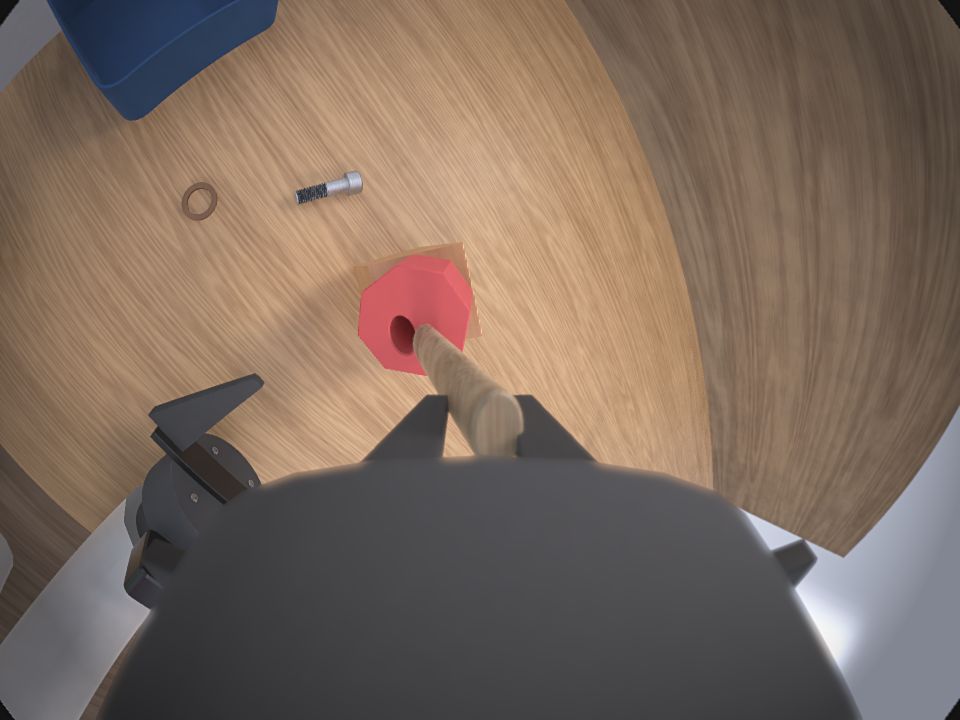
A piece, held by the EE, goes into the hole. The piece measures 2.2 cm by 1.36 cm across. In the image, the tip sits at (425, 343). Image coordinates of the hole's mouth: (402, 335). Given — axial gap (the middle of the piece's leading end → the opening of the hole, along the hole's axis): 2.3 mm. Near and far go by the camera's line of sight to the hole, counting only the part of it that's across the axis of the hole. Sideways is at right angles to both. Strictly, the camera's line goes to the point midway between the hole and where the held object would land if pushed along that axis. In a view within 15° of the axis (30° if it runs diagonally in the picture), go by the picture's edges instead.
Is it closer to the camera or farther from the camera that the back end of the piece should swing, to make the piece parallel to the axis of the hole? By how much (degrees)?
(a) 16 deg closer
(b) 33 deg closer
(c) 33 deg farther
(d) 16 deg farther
d
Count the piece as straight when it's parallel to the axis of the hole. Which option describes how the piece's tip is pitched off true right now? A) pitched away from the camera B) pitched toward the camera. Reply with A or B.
A
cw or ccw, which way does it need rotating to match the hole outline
ccw
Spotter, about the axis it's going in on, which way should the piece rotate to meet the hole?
Counterclockwise
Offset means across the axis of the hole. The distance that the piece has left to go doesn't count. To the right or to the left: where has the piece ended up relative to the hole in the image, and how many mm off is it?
To the right, 13 mm
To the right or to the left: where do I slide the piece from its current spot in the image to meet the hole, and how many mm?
To the left, 13 mm
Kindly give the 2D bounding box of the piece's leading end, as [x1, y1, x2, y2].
[414, 325, 436, 361]
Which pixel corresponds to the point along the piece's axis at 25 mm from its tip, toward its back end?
(433, 354)
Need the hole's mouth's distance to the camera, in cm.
19.7 cm
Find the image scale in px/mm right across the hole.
1.8
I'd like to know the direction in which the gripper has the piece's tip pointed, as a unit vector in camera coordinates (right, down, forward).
[-0.29, -0.24, 0.93]
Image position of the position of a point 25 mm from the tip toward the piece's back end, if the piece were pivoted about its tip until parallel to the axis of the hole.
(418, 362)
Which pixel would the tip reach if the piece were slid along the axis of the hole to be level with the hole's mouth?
(426, 342)
